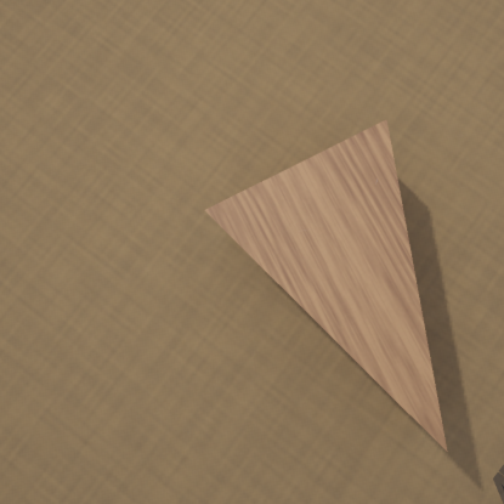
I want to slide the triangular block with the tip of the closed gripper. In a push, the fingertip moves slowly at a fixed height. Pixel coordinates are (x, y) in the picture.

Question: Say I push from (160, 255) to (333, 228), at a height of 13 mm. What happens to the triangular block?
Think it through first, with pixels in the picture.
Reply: In the picture, it goes mostly right.
The center of mass is at (342, 259).
The push's line passes above the center of mass.
Pushing right, above the center of mass, turns it clockwise.
Answer: It slides, and turns clockwise by about 35° (seen from above).
